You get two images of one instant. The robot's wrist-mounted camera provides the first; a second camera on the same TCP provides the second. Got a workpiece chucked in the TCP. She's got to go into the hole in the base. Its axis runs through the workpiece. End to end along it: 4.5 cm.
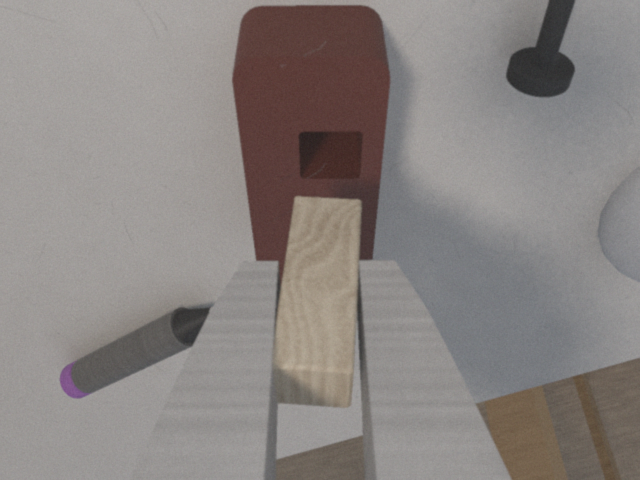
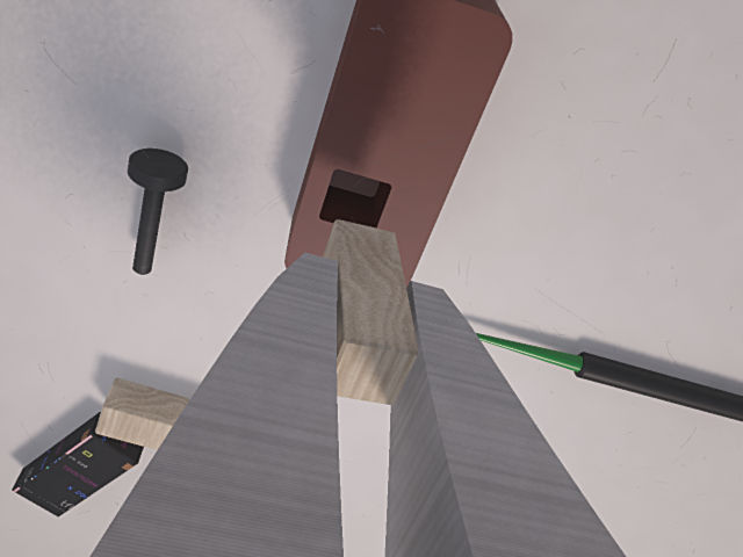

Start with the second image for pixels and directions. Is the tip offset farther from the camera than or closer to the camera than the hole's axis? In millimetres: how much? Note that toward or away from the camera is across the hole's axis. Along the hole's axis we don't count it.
0.7 mm farther
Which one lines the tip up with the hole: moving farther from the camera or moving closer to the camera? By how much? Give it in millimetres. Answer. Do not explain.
0.7 mm closer
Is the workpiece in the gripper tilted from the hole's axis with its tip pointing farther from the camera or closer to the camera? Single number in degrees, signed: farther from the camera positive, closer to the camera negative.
-1
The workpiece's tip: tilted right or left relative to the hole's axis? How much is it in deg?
5° left
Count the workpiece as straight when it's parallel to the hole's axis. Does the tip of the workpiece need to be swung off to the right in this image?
Yes.
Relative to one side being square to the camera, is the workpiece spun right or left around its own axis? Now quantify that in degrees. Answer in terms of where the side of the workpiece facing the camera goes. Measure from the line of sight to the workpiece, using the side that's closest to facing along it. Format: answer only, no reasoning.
23° right
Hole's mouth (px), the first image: (330, 156)
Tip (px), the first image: (328, 219)
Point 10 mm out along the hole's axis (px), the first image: (331, 181)
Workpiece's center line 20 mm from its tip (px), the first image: (321, 284)
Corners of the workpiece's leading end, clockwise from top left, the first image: (297, 196), (359, 199), (356, 240), (299, 237)
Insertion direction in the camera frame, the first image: [-0.01, -0.75, 0.66]
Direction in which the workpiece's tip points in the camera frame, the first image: [0.08, -0.75, 0.65]
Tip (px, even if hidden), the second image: (356, 250)
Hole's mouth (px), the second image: (354, 202)
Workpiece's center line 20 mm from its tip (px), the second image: (362, 298)
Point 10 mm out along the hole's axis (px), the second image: (354, 220)
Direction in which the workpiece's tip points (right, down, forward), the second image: [-0.08, -0.59, 0.80]
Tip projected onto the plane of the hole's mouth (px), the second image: (358, 204)
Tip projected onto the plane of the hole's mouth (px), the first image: (326, 154)
